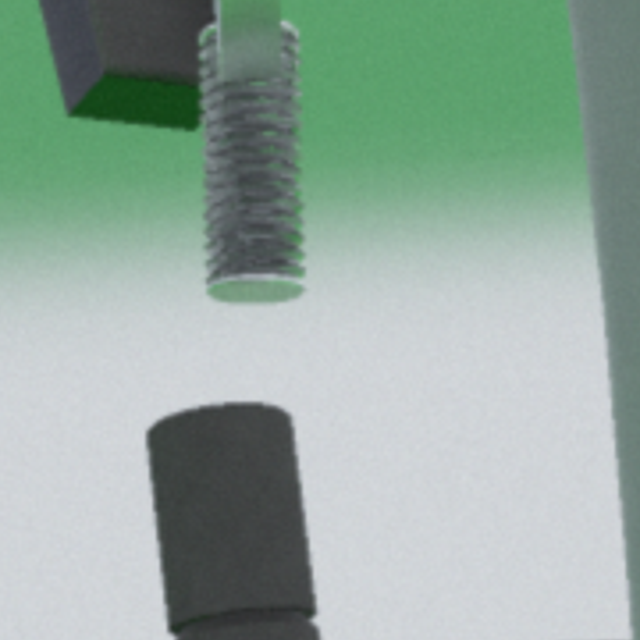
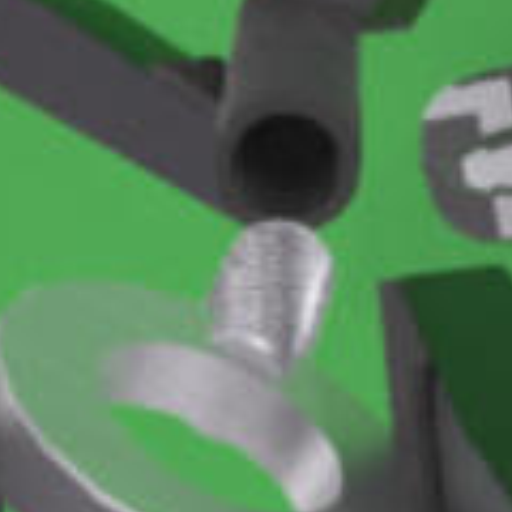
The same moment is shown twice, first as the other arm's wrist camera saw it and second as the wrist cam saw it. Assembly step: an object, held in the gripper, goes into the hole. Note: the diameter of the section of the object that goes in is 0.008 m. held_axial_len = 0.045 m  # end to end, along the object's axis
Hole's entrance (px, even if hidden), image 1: (218, 422)
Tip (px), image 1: (256, 293)
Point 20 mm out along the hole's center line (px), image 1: (187, 171)
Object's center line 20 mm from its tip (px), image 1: (249, 40)
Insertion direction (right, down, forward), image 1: [0.12, 0.98, -0.18]
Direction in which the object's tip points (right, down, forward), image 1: [0.03, 1.00, -0.09]
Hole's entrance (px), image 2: (286, 166)
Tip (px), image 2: (281, 270)
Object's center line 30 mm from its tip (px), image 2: (204, 455)
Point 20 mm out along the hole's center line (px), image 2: (278, 255)
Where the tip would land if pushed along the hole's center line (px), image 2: (284, 224)
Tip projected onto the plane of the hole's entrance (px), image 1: (272, 423)

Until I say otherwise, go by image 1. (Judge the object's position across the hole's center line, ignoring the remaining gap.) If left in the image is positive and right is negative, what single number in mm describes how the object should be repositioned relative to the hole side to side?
+4.0 mm

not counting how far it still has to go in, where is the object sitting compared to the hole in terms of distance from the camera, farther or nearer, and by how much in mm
farther, 2.0 mm

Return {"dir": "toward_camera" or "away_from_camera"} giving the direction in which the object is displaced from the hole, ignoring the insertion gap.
{"dir": "away_from_camera"}

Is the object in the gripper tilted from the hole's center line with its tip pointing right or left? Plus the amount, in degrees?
Left, 6 degrees

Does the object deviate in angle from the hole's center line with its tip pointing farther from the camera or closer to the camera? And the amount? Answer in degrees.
Farther, 5 degrees

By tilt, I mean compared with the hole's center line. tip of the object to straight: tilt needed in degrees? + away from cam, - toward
-5°
